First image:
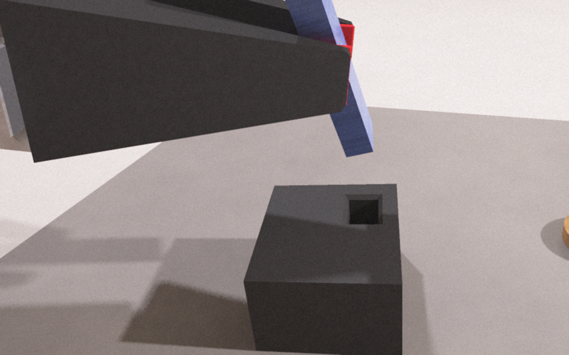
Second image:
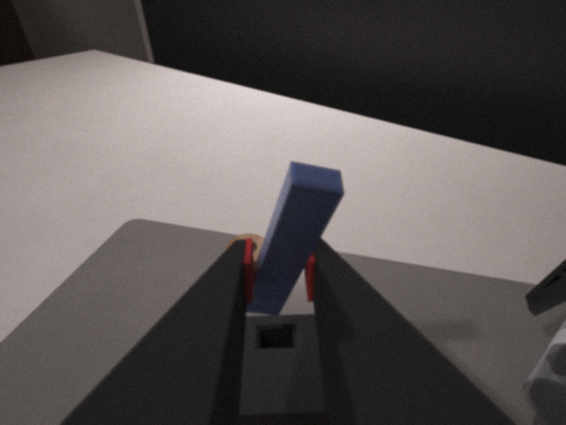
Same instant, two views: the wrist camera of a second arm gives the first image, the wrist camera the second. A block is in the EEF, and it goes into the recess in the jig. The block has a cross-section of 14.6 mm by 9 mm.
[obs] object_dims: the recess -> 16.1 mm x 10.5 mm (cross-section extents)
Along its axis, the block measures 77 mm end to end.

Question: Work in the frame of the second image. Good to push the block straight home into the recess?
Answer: No. Tilt the block's tail end 14° left and 14° farther from the camera, pivoting on its leading end. Shift the block 5 mm right. Then push it straight in.
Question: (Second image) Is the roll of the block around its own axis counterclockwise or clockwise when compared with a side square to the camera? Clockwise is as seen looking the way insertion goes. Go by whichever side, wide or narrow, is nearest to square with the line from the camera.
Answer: counterclockwise
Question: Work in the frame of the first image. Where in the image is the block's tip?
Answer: [360, 141]
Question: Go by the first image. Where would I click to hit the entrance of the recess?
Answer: [362, 208]
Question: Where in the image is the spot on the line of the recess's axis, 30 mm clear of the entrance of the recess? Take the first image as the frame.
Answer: [359, 130]
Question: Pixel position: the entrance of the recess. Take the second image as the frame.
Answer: [276, 336]
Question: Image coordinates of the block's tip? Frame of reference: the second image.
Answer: [261, 304]
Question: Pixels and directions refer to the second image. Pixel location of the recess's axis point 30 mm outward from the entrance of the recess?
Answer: [273, 293]
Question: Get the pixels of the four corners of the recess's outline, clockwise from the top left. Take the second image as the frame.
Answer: [259, 327], [292, 326], [293, 345], [258, 347]
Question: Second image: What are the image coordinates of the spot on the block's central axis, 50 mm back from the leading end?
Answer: [291, 235]
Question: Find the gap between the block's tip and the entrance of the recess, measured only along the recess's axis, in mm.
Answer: 23 mm
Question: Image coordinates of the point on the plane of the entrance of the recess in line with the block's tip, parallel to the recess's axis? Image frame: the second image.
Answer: [264, 337]
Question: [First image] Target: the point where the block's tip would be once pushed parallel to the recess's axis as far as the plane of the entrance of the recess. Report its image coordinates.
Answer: [362, 200]
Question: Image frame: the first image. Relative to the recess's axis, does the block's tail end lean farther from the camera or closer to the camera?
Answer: closer
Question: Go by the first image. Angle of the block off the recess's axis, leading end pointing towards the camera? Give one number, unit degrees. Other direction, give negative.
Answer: -14
